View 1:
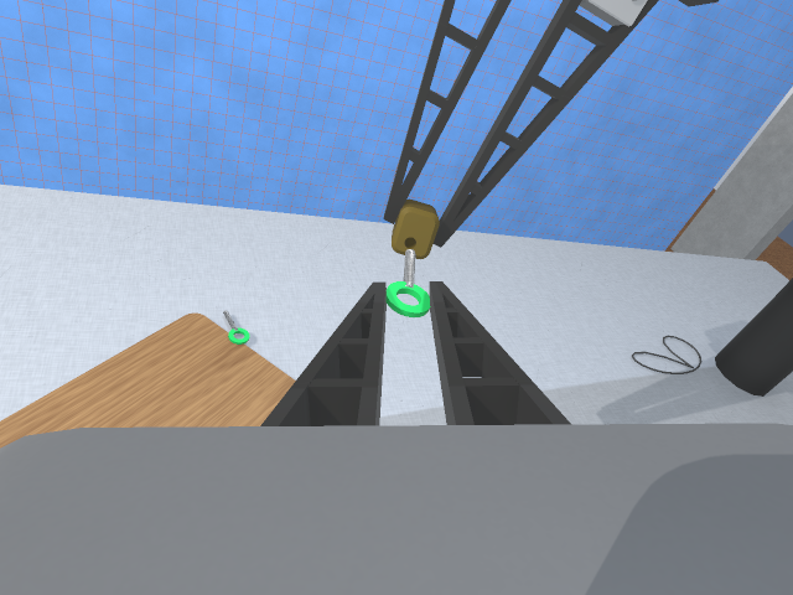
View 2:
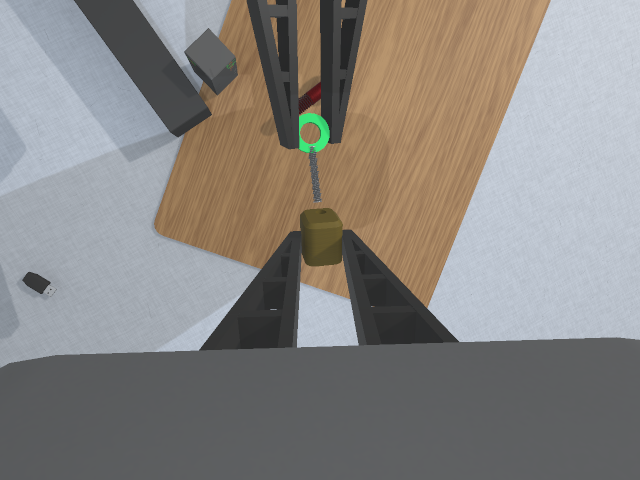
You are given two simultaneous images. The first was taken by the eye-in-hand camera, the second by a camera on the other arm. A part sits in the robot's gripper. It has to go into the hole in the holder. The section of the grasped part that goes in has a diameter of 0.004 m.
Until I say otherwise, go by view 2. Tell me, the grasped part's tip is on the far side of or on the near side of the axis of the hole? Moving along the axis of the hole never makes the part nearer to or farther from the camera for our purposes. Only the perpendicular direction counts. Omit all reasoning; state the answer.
far side
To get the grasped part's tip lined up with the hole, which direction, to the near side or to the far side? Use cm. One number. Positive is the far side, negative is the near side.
-0.28
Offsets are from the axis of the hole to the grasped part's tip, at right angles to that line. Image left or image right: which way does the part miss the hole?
Image left
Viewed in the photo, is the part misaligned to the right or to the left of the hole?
Left
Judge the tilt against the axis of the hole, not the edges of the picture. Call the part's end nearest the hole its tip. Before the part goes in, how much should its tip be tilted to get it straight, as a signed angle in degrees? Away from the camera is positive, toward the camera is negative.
+17°
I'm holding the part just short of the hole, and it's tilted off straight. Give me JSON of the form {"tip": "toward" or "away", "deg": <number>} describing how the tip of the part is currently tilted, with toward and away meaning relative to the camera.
{"tip": "toward", "deg": 17}
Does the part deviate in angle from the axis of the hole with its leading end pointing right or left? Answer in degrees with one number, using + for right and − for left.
+6
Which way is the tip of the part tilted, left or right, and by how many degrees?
Right, 6 degrees
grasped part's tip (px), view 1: (410, 253)
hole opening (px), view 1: (410, 242)
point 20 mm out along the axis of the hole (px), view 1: (411, 257)
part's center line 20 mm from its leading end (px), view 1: (408, 284)
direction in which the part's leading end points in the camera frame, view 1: [0.05, -0.62, 0.78]
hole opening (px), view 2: (320, 211)
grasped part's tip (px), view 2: (317, 202)
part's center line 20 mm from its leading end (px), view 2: (312, 154)
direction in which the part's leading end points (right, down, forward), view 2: [0.11, 0.98, 0.15]
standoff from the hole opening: 0.34 cm
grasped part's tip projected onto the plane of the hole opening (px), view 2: (317, 209)
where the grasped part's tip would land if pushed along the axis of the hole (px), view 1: (410, 250)
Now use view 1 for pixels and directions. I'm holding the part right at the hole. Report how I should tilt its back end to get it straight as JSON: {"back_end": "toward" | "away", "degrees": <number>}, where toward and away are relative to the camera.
{"back_end": "toward", "degrees": 17}
